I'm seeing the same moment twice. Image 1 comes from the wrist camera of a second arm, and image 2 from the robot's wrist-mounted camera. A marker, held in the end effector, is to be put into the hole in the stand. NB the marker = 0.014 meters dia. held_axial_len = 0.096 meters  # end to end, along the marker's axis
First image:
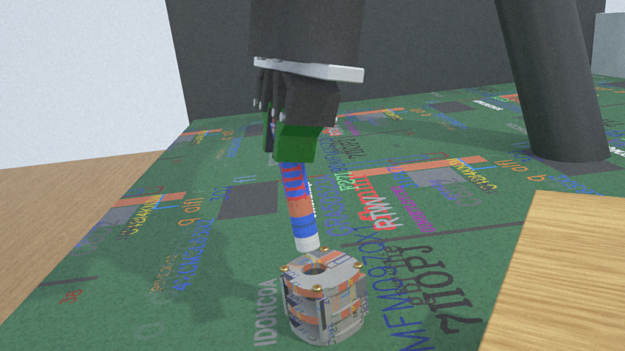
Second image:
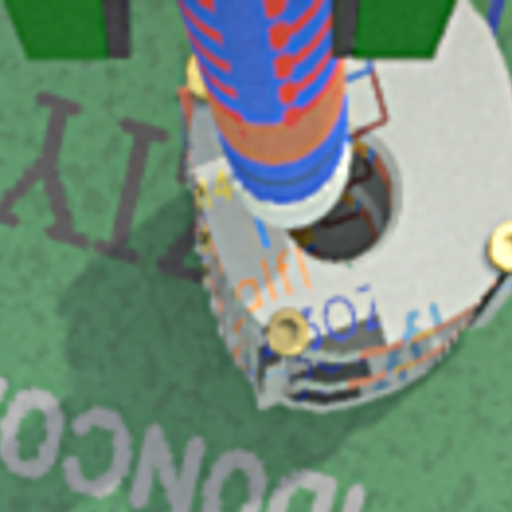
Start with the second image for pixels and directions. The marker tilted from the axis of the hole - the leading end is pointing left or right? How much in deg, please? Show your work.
Leading end at [290, 163]
30 mm back along its center line: [271, 51]
If it were straight, that would be at [305, 34]
The difference has a component of 31.6 px left
At about 10.58 px/mm, that's 31.6 / 10.58 = 3.0 mm
Its back end leans asin(3.0 / 30) = 6° that way, so its leading end points right
=> 6° right
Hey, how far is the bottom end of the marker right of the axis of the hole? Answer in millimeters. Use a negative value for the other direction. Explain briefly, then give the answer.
Leading end at [290, 163], hole at [337, 196]
Gap along the axis ≈ 9.4 mm
Pushed straight in, it lands at [286, 194]
Its miss has a component of 50.0 px left
Scale that way ≈ 7.91 px/mm
Offset = 50.0 / 7.91 = 6.3 mm
=> -6.3
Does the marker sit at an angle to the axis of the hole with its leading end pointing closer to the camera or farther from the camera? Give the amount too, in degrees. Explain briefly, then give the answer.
Leading end at [290, 163]
30 mm back along its center line: [271, 51]
If it were straight, that would be at [305, 34]
The difference has a component of 23.2 px closer to the camera
At about 12.1 px/mm, that's 23.2 / 12.1 = 1.9 mm
Its back end leans asin(1.9 / 30) = 4° that way, so its leading end points farther from the camera
=> 4° farther
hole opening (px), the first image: [313, 267]
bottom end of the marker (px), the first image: [308, 248]
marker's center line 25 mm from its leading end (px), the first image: [300, 208]
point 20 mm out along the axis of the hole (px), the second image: [352, 126]
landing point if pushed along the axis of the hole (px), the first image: [310, 262]
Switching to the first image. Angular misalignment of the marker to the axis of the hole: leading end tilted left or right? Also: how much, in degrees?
4° right
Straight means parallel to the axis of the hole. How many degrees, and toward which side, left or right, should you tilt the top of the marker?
4 degrees, right
